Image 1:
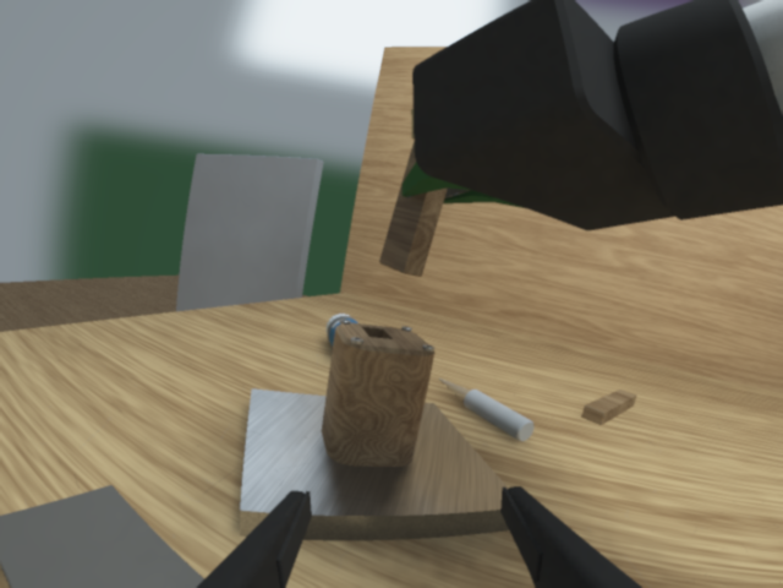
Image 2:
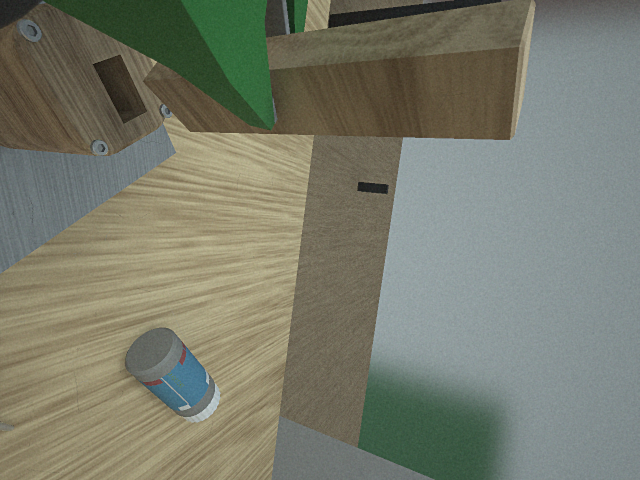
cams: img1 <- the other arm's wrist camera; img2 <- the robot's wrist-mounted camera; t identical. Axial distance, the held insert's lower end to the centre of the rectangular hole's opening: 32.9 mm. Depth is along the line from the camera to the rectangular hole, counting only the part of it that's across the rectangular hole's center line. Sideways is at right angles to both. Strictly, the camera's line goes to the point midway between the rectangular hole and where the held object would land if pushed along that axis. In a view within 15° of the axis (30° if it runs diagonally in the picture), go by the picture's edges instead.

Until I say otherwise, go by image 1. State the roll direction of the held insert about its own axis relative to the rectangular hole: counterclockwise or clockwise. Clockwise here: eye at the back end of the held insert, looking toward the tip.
Counterclockwise
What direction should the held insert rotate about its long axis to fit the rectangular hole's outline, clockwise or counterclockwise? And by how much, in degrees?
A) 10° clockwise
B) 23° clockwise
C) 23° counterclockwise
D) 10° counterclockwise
B
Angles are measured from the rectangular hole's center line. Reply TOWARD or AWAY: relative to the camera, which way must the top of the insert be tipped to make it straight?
AWAY
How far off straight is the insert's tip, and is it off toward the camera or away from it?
2°, away from the camera
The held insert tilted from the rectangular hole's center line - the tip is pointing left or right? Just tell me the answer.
Left
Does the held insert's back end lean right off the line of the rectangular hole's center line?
Yes
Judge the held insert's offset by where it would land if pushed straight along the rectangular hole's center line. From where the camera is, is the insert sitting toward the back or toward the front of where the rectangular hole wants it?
back
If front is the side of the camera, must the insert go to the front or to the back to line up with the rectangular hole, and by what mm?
To the front, 2 mm.
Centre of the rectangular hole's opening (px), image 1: (376, 332)
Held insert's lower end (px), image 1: (399, 270)
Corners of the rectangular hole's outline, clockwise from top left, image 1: (361, 326), (383, 328), (393, 339), (369, 336)
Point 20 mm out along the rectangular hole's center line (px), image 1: (383, 293)
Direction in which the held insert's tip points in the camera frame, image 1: [-0.27, 0.95, 0.16]
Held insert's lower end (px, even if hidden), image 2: (176, 94)
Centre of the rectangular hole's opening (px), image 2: (122, 89)
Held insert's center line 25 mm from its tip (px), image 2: (232, 91)
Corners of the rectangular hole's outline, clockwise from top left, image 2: (92, 64), (120, 54), (147, 111), (123, 123)
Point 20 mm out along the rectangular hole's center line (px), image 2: (161, 88)
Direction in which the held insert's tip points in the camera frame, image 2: [-0.85, -0.17, 0.49]
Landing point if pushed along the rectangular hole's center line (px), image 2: (108, 96)
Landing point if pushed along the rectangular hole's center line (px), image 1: (388, 334)
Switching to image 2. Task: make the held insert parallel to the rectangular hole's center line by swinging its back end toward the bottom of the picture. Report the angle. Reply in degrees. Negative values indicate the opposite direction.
+1
